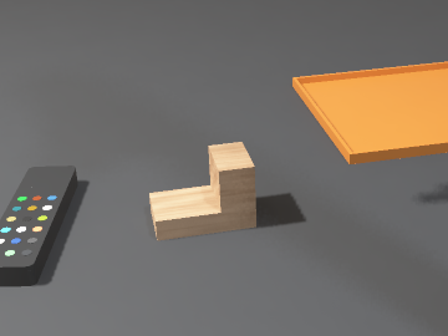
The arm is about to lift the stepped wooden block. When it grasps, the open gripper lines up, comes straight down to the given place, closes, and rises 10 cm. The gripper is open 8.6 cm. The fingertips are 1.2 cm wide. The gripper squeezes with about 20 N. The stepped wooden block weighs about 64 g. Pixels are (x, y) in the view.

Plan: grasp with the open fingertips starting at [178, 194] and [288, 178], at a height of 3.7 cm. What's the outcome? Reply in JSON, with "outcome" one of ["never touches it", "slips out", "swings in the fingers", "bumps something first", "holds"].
{"outcome": "holds"}
